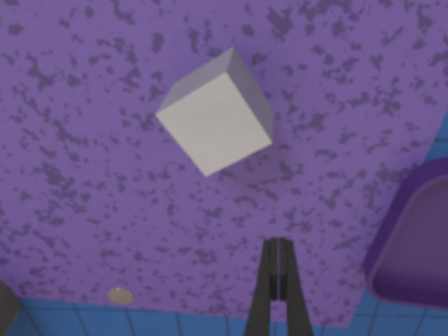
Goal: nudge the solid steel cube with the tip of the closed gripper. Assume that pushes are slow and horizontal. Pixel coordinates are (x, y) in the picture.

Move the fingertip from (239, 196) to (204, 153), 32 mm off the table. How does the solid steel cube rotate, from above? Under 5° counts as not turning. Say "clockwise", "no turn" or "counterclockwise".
clockwise
